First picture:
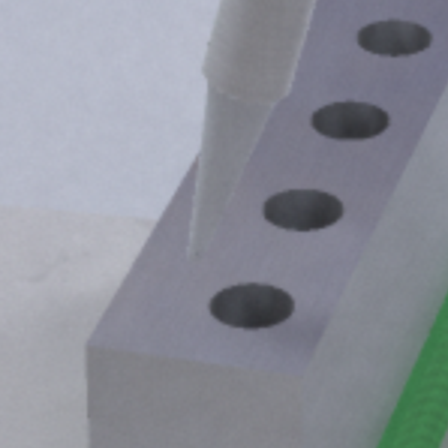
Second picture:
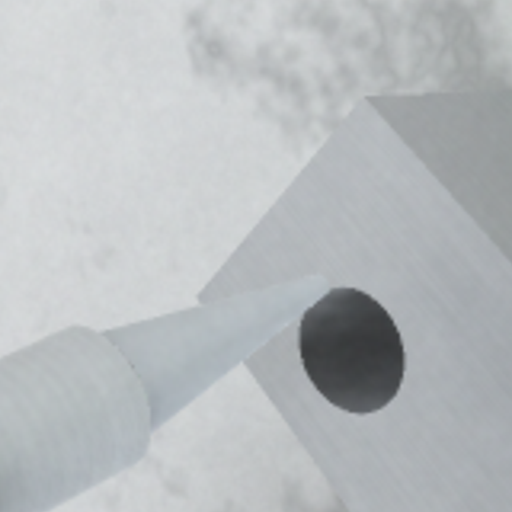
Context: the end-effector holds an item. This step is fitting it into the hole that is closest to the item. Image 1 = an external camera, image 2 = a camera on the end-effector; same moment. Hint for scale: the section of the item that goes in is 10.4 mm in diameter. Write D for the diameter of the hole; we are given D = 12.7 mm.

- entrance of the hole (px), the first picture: (251, 305)
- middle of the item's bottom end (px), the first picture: (194, 259)
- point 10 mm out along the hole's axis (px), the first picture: (251, 247)
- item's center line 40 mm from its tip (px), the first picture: (262, 19)
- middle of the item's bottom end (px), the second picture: (321, 284)
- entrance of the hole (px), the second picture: (350, 349)
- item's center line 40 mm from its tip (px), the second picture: (16, 437)
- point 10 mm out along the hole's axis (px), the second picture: (290, 361)
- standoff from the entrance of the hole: 8.7 mm
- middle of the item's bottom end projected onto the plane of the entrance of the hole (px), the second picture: (373, 276)
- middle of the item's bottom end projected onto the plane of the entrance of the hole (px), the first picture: (195, 310)

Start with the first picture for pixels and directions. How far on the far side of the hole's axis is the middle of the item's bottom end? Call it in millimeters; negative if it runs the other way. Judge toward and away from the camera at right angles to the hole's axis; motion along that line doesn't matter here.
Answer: -1.0

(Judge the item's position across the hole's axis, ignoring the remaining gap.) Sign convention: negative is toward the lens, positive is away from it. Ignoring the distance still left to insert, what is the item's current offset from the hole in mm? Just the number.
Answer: -1.0

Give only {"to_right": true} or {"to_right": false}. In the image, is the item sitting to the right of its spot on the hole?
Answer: {"to_right": false}

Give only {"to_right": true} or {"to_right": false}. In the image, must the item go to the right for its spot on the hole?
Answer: {"to_right": true}

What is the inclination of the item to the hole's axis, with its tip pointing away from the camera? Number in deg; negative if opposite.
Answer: -2

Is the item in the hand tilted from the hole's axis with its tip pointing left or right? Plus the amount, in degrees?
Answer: left, 15 degrees
